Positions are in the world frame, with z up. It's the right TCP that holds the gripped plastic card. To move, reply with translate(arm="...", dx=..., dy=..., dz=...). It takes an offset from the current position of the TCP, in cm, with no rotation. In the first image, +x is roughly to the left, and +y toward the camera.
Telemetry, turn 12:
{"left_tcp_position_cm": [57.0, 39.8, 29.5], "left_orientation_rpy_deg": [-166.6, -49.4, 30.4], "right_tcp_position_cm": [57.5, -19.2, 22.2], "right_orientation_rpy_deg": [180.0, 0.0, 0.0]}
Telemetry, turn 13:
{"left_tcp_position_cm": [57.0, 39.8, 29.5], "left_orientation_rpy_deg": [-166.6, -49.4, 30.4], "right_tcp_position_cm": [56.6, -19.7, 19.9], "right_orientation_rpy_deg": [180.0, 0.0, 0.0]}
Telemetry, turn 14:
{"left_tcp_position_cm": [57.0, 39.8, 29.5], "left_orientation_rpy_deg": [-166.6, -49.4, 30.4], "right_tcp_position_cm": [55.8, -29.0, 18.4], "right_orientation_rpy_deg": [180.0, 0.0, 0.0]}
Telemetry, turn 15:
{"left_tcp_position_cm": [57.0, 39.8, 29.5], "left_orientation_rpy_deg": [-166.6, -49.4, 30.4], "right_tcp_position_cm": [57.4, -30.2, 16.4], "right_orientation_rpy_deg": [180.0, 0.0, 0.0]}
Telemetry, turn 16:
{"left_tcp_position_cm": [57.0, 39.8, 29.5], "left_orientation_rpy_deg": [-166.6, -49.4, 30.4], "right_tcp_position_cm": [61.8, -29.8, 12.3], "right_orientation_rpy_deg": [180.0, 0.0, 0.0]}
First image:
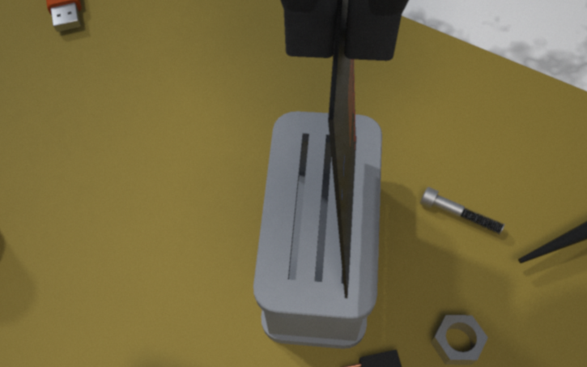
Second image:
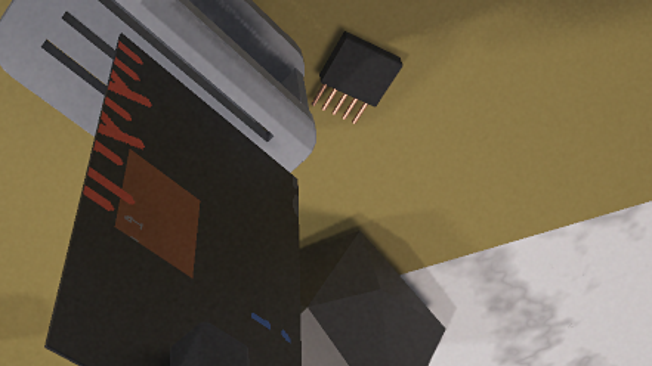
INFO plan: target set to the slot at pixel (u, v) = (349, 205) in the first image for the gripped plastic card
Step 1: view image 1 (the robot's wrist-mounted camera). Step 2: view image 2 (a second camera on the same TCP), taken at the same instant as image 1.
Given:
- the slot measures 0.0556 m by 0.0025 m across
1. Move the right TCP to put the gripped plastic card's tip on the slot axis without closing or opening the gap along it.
translate(arm="right", dx=0.0, dy=-0.9, dz=0.0)
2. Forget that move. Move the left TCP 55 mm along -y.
translate(arm="left", dx=0.0, dy=-5.5, dz=0.0)
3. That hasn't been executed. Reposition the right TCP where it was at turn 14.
translate(arm="right", dx=-6.0, dy=0.8, dz=6.1)
